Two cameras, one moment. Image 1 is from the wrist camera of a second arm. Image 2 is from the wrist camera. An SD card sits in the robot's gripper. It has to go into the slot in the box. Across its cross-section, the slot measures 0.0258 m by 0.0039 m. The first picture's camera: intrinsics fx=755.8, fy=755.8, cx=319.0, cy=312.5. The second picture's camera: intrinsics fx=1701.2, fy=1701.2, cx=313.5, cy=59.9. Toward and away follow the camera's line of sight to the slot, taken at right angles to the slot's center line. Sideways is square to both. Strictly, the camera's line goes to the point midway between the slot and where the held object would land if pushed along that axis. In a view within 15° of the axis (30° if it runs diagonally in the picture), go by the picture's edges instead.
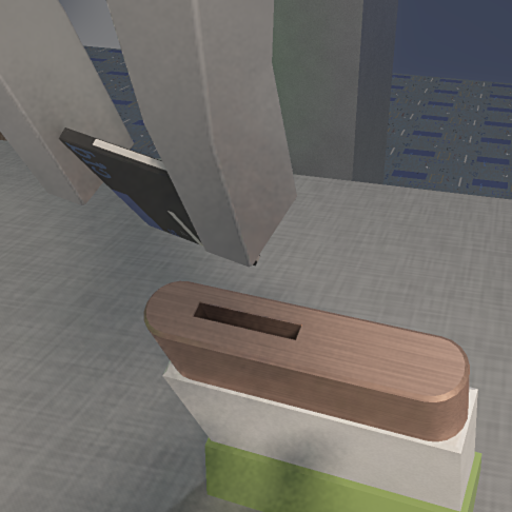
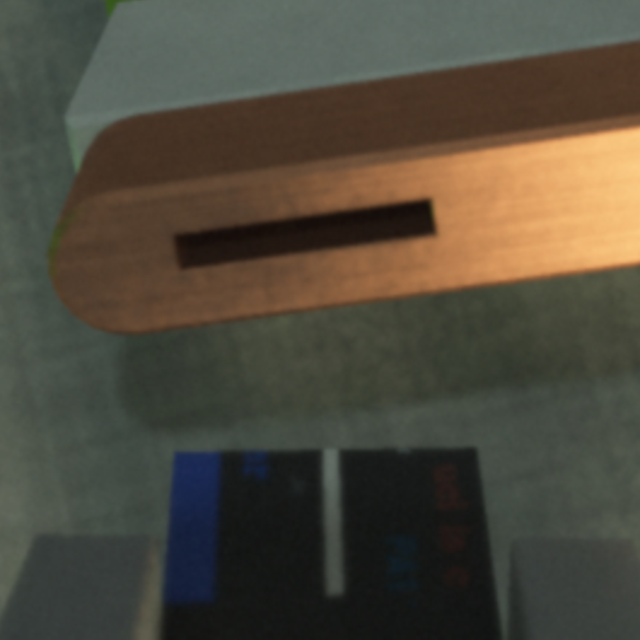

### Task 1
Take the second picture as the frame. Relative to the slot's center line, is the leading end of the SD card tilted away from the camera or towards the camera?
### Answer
towards
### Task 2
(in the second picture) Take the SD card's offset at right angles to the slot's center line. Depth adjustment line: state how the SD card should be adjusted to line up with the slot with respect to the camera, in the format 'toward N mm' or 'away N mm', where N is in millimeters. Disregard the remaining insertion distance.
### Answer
toward 3.0 mm
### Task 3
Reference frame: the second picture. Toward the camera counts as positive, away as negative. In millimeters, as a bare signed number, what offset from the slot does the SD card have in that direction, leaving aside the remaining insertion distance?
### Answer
-3.0
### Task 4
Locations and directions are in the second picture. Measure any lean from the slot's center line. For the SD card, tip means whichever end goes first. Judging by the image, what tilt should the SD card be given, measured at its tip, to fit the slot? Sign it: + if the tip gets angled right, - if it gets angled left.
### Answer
2°
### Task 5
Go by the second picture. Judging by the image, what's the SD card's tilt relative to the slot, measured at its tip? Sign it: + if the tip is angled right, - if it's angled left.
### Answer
-2°
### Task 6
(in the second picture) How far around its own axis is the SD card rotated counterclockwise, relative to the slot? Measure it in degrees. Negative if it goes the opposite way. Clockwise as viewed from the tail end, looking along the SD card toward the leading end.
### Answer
-9
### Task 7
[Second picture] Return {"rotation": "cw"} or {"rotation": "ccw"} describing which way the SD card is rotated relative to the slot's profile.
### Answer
{"rotation": "cw"}
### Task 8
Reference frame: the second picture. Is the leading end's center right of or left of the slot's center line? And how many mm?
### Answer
2.7 mm right
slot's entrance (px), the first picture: [246, 320]
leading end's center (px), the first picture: [203, 240]
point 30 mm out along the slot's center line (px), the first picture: [209, 243]
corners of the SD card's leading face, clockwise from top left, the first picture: [154, 216], [260, 256], [255, 266], [149, 225]
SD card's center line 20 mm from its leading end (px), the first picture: [158, 191]
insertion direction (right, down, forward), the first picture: [0.15, 0.51, 0.85]
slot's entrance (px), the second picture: [304, 235]
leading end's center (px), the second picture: [325, 457]
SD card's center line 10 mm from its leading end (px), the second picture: [328, 553]
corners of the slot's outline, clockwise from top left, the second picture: [173, 235], [430, 199], [436, 235], [180, 271]
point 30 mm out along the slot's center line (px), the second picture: [295, 384]
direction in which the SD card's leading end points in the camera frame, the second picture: [-0.01, -0.52, 0.86]
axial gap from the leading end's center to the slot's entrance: 36.1 mm
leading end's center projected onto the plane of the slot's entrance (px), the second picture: [330, 264]
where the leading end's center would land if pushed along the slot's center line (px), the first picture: [248, 335]
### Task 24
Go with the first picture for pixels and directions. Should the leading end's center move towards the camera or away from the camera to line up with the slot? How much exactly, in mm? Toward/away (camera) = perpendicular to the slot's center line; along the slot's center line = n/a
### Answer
3.9 mm away
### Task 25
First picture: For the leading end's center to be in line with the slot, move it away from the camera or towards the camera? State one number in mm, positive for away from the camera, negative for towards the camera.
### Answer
+3.9
